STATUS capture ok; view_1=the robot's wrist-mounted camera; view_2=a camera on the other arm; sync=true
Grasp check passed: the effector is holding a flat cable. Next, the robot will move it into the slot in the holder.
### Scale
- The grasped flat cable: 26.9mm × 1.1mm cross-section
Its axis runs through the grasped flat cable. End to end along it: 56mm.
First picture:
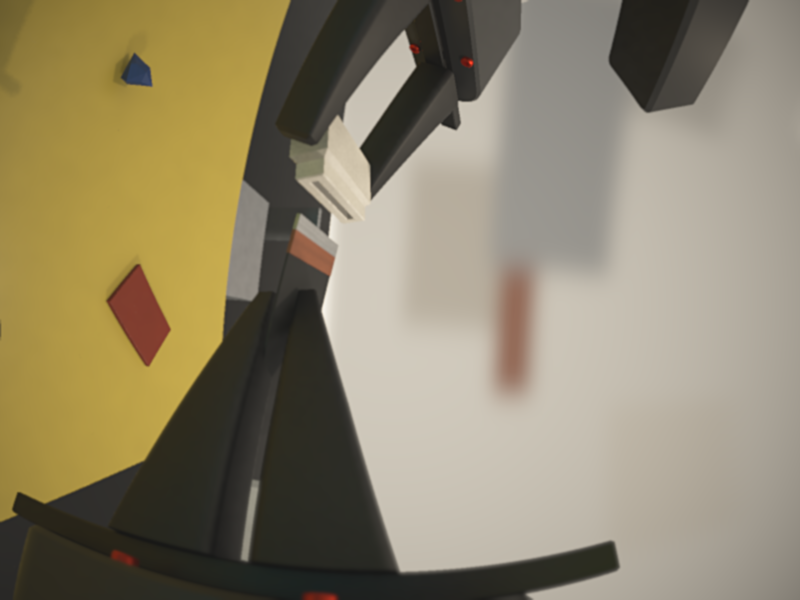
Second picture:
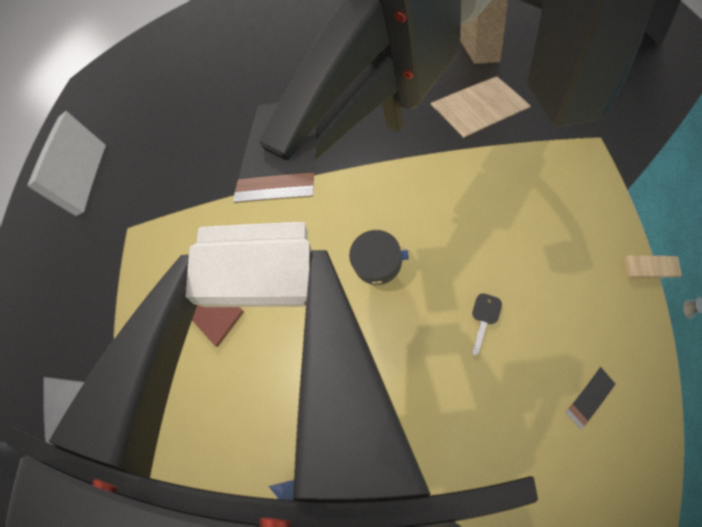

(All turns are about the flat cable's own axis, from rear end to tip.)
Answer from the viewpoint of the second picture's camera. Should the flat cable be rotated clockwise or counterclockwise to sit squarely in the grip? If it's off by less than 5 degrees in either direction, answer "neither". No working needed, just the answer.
Counterclockwise
